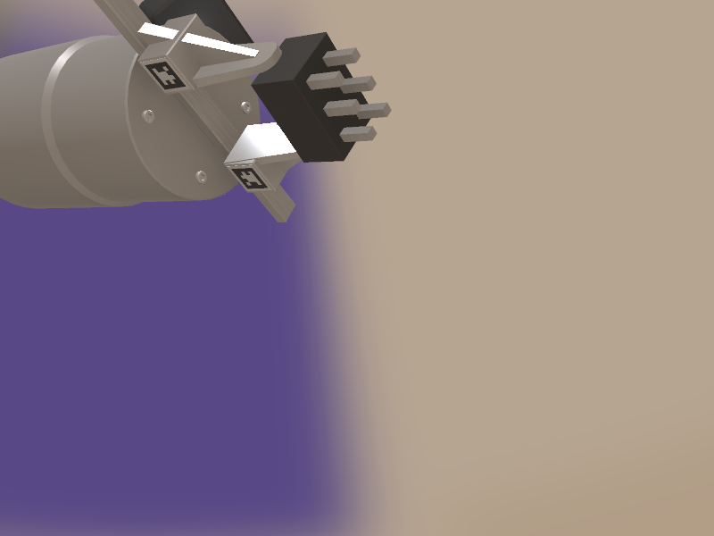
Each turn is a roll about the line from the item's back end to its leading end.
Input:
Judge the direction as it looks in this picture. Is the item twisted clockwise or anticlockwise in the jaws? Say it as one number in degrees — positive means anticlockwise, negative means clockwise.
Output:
-2.6
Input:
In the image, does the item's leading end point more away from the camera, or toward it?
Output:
toward
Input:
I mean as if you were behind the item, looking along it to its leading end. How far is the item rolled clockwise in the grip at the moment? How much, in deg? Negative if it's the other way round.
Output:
-2.6
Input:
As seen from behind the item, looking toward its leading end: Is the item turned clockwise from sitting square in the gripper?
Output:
no
